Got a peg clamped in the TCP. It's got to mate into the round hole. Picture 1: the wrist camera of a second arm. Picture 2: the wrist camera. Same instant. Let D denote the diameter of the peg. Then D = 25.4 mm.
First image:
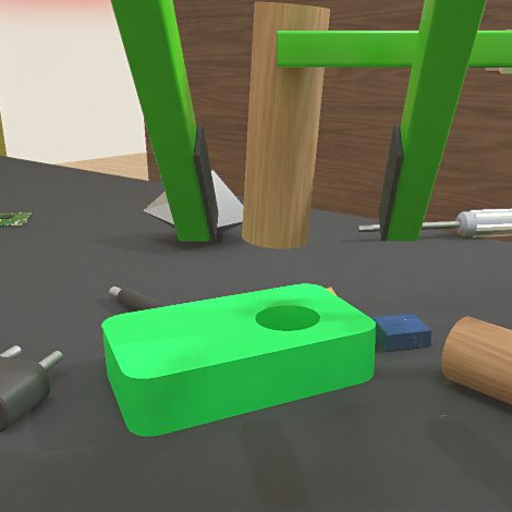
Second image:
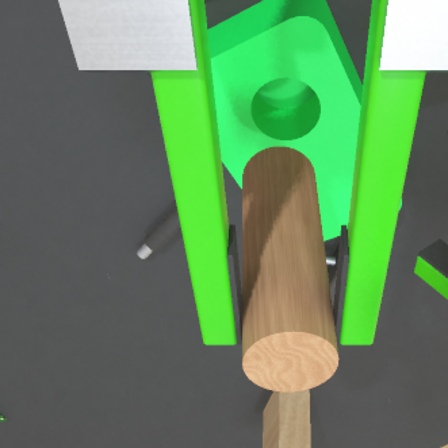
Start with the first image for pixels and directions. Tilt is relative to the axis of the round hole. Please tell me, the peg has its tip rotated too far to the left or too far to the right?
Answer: Too far to the left.
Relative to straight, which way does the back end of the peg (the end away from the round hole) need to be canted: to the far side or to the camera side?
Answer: Far side
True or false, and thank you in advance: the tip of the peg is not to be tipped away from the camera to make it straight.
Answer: True
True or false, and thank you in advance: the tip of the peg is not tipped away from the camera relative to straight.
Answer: False
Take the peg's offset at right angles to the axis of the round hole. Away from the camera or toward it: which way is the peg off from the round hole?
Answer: away
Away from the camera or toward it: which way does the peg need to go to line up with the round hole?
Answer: toward
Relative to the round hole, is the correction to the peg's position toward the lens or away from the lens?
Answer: Toward the lens
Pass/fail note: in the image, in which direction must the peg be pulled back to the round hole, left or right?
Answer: Right
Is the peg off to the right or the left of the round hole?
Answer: It's off to the left.
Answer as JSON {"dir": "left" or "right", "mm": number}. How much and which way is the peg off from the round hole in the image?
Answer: {"dir": "left", "mm": 4.7}
